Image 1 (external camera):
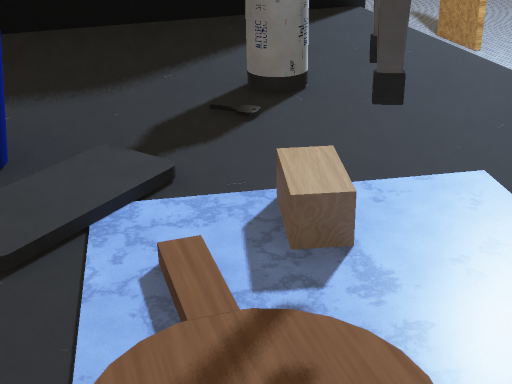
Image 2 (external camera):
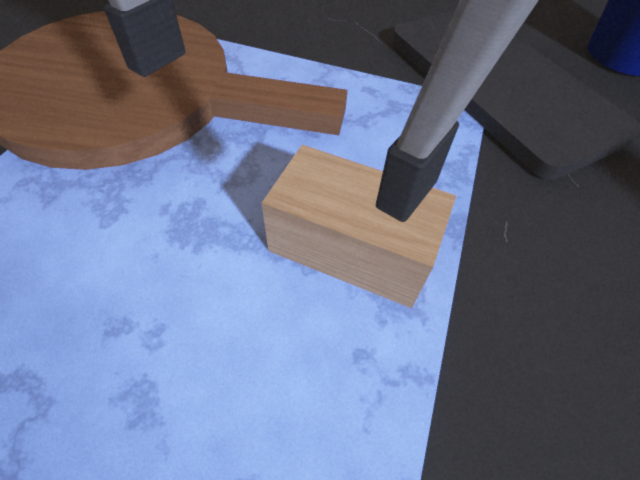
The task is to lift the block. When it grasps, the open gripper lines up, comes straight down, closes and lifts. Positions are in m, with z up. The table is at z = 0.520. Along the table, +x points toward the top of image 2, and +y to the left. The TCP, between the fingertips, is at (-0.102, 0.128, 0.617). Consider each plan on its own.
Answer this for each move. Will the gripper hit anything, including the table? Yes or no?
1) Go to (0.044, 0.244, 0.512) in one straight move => Yes
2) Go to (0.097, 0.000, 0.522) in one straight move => Yes
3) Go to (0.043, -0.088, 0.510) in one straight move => Yes
